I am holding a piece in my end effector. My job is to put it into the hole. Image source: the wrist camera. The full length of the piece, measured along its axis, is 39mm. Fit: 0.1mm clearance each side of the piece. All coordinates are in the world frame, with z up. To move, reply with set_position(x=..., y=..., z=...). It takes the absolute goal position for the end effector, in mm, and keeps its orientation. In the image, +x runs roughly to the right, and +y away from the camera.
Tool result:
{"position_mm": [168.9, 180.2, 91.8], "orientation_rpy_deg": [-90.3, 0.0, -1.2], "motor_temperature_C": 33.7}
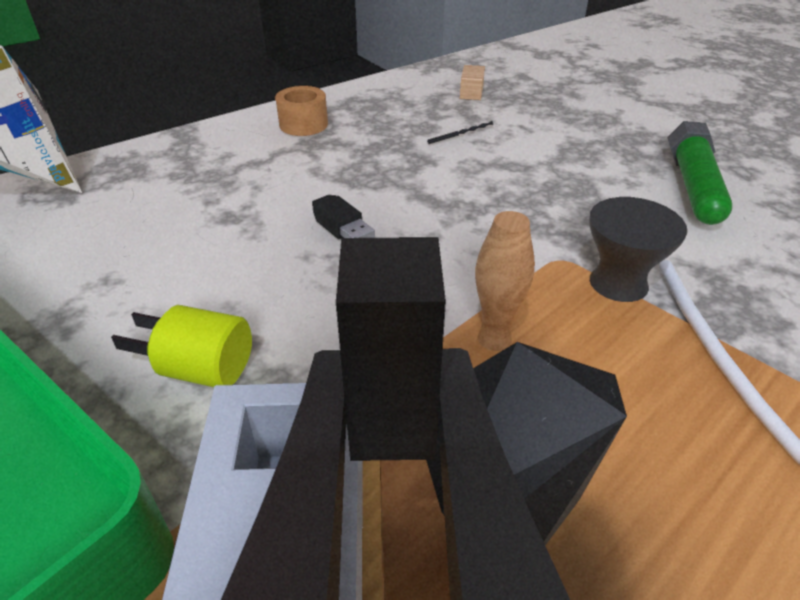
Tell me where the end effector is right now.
[168.9, 180.2, 91.8]
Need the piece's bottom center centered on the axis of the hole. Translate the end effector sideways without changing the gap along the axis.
set_position(x=145.1, y=185.5, z=91.8)
